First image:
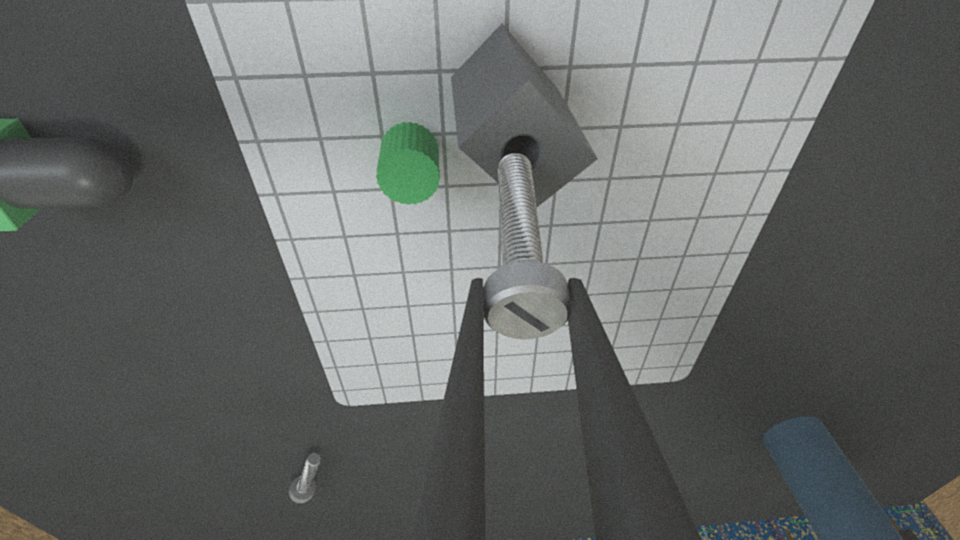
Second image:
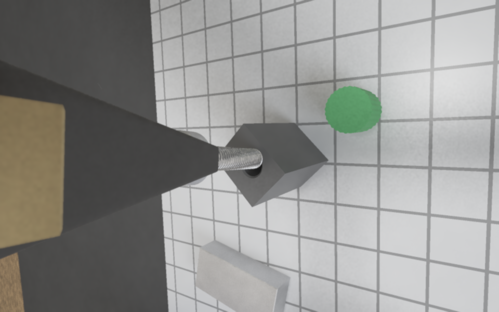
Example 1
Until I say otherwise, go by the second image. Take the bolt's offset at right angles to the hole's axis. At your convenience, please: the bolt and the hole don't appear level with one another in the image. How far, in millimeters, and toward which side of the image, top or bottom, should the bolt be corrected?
Toward the bottom, 3.7 mm
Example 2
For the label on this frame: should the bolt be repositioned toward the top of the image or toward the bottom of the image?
Bottom
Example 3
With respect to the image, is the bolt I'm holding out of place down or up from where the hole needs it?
up
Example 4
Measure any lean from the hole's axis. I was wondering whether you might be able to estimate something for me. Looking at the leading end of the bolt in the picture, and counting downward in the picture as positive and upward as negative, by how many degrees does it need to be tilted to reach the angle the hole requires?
-5°
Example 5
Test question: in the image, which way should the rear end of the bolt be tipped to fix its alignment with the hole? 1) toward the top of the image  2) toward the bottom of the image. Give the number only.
2
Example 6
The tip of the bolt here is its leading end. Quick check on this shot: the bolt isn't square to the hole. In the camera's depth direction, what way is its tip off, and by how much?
Away from the camera, 6°
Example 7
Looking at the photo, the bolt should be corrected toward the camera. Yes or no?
No
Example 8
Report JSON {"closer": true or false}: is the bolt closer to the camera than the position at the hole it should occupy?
{"closer": true}
